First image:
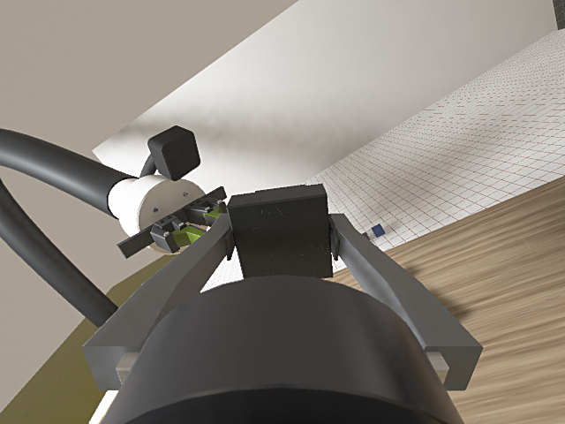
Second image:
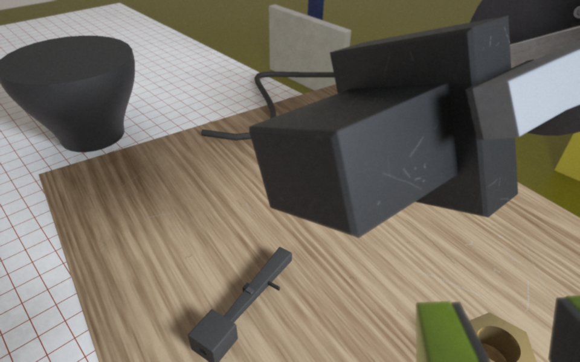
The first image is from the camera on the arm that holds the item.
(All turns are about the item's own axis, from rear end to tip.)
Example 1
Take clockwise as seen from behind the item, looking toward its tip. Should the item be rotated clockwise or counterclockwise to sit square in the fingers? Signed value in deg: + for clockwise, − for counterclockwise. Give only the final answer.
8
